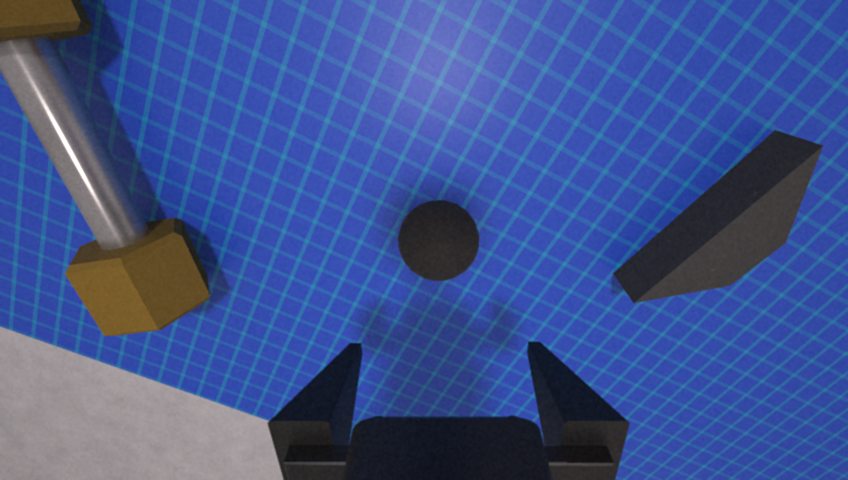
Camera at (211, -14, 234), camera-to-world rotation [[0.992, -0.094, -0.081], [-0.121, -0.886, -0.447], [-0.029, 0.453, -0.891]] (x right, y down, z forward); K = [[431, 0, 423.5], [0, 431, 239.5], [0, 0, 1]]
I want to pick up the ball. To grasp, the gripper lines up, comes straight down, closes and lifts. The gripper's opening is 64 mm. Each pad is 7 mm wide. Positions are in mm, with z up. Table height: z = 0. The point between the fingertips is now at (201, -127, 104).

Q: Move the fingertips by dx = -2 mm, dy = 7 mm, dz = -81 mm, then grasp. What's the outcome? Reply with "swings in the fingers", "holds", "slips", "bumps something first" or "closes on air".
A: holds

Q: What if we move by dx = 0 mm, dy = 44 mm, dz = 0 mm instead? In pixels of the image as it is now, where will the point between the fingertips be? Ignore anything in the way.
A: (431, 248)

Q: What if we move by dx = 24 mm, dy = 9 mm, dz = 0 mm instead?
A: (505, 324)

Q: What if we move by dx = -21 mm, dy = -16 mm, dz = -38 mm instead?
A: (402, 322)

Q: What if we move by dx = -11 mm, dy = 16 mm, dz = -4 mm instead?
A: (411, 309)
